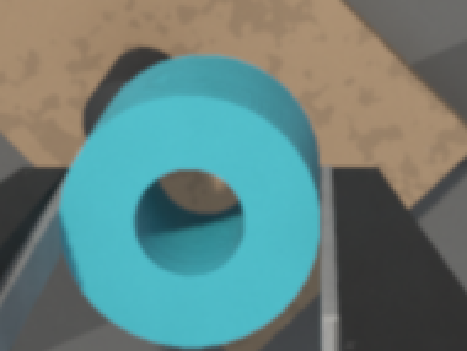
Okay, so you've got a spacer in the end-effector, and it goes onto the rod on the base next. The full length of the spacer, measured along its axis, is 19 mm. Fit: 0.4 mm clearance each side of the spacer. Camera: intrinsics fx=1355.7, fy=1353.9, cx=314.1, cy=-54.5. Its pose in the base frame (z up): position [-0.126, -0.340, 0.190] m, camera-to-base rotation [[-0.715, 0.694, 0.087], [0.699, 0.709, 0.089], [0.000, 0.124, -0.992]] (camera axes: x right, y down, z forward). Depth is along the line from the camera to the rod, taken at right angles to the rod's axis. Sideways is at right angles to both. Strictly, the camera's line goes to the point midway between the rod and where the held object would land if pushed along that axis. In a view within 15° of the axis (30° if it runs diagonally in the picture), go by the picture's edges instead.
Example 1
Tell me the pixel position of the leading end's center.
(205, 165)

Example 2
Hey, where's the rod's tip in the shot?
(121, 124)

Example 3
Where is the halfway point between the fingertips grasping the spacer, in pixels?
(202, 187)

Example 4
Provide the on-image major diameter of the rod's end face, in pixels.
57 px

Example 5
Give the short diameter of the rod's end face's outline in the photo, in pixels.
54 px

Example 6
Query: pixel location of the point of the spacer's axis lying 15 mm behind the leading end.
(193, 208)

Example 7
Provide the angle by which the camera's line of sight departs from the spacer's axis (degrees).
17 deg

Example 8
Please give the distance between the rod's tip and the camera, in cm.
16.6 cm

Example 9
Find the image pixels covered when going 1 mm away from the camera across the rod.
8.1

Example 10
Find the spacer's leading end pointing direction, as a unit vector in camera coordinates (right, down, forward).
[0.00, -0.13, 0.99]

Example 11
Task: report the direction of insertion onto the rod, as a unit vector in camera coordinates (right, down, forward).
[0.00, -0.12, 0.99]

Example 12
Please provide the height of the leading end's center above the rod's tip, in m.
0.011 m

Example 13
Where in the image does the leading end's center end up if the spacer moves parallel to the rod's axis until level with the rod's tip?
(213, 139)

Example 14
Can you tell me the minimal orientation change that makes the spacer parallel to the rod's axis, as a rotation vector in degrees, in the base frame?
[0, 0, 0]

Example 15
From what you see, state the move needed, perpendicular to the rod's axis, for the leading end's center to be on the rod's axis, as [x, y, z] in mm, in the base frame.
[6.6, -9.0, 0.0]

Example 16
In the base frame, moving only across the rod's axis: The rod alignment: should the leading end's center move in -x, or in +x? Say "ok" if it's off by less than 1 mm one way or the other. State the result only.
+x

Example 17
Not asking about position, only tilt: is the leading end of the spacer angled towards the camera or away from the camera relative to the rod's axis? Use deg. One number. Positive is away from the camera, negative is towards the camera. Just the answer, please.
0

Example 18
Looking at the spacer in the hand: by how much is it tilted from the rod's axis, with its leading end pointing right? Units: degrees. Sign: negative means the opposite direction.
0
